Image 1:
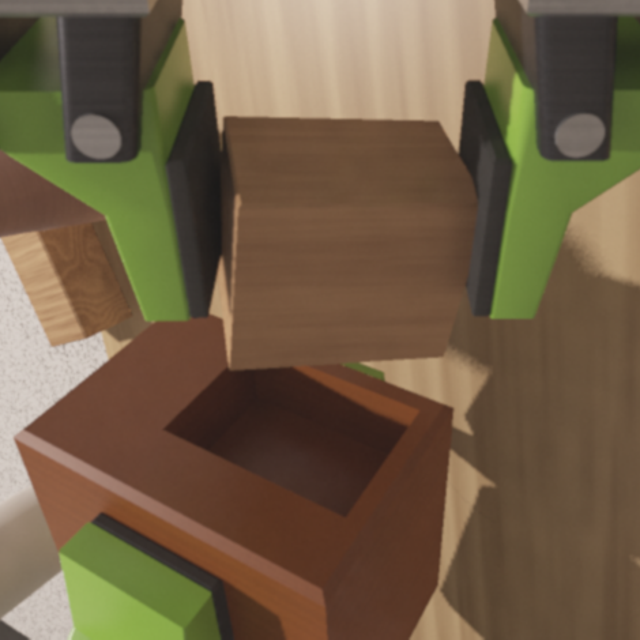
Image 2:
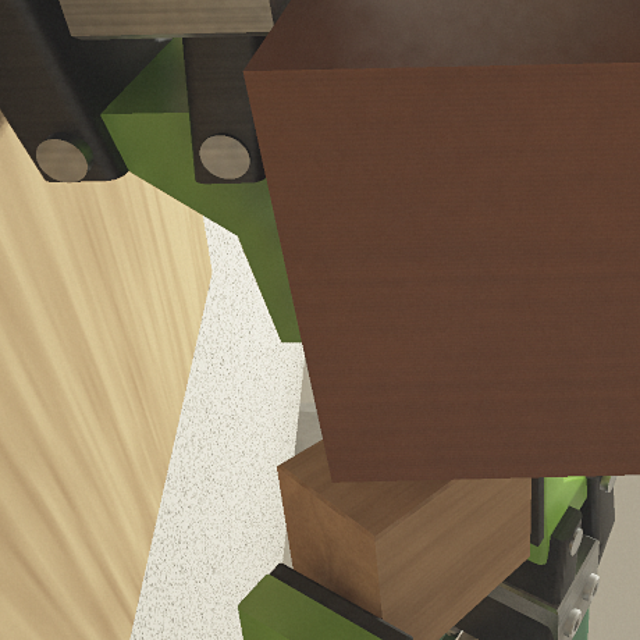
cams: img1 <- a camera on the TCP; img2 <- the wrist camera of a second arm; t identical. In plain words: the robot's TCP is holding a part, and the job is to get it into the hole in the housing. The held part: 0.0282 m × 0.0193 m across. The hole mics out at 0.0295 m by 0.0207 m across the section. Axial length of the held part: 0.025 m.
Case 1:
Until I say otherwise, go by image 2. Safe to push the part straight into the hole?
No. Swing the part's rear end 2 degrees right and 9 degrees away from the camera, pivoting on its leading end. Turn it 42 degrees clockwise, as seen from its rear end. Move the part 8.9 mm right. Then slide it straight in.
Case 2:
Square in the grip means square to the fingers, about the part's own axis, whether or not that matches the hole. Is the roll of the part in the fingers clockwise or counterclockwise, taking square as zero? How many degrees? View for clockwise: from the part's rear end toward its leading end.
counterclockwise, 11 degrees
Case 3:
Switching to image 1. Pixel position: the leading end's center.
[326, 314]
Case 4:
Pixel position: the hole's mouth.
[292, 419]
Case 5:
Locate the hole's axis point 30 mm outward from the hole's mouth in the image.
[276, 240]
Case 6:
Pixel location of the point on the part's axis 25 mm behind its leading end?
[350, 158]
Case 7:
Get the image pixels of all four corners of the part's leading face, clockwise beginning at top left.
[217, 272], [405, 266], [442, 359], [229, 372]
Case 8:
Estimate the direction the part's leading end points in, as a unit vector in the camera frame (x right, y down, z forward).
[-0.14, 0.77, 0.63]
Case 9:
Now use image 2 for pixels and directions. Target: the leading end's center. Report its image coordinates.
[409, 443]
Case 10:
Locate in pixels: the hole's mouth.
[472, 366]
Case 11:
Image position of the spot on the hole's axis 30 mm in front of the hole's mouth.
[480, 518]
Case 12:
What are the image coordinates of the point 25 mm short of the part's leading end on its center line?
[417, 579]
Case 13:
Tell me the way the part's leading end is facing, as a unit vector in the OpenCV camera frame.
[0.00, -0.90, -0.44]
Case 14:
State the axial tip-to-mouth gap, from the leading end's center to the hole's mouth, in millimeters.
13.0 mm
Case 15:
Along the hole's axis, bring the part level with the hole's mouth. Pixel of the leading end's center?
[400, 371]
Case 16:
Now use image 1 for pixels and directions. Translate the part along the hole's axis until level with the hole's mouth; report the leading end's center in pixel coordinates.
[329, 382]
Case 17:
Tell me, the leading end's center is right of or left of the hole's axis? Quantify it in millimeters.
right, 5.6 mm
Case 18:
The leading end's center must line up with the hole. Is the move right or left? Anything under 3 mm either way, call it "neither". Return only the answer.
left
